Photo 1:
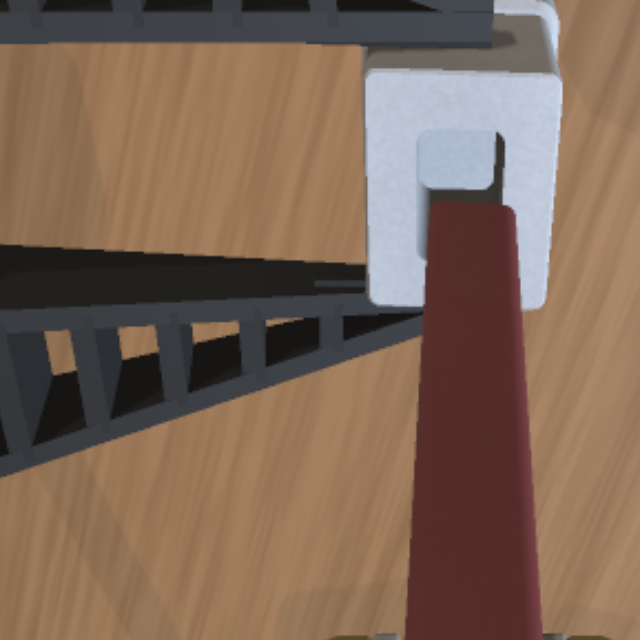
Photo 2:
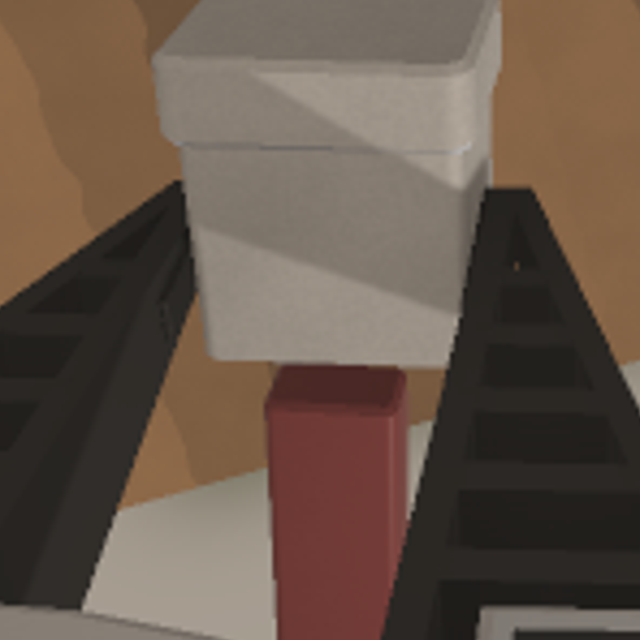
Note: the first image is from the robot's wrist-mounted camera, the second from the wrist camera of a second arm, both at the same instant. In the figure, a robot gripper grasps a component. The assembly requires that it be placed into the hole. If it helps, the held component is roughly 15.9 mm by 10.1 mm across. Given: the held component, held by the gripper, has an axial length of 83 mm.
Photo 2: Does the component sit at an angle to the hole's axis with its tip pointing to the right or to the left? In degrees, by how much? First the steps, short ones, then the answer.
Tip at (337, 383)
30 mm back along its center line: (342, 577)
If it were straight, that would be at (354, 575)
The difference has a component of 11.4 px to the left
At about 7.92 px/mm, that's 11.4 / 7.92 = 1.4 mm
Its rear end leans asin(1.4 / 30) = 3° that way, so its tip points to the right
Answer: Right, 3°

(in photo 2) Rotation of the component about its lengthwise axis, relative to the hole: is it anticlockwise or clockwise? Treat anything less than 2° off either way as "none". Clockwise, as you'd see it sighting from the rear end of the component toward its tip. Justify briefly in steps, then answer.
Across its tip, its midline runs from (277, 380) to (396, 387)
Matched to the hole, that would run from (278, 379) to (395, 388)
So it's rolled about 1° clockwise
Answer: none

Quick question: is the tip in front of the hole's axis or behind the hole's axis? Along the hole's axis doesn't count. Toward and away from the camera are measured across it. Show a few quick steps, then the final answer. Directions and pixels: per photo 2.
Photo 2: tip at (337, 383), hole at (358, 309)
Photo 1: tip at (469, 264), hole at (459, 198)
Let g be the gap along the axis, d the offset away from photo 2's camera, and s the offset to the right in photo 2
s ≈ -3.2 mm
In photo 2 it looks 8.8 mm out along the axis: 0.85 g - 0.52 d - 0.01 s = 8.8
In photo 1 it looks 1.0 mm across the axis (right is positive): 0.95 d + 0.3 s = 1.0
Solving: g = 11.6 mm, d = 2.1 mm
Answer: Behind

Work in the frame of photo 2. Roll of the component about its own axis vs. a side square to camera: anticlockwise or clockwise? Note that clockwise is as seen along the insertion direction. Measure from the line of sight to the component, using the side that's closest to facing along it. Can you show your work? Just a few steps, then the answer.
Across its tip, its midline runs from (277, 380) to (396, 387)
Square to the camera, that would run from (276, 387) to (396, 380)
So it's rolled about 12° anticlockwise
Answer: Anticlockwise
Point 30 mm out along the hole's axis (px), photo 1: (462, 304)
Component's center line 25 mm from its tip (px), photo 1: (469, 374)
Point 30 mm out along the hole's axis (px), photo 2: (374, 511)
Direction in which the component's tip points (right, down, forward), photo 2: [0.06, -0.90, -0.43]
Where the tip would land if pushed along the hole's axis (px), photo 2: (329, 302)
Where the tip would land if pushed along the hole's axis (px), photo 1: (467, 226)
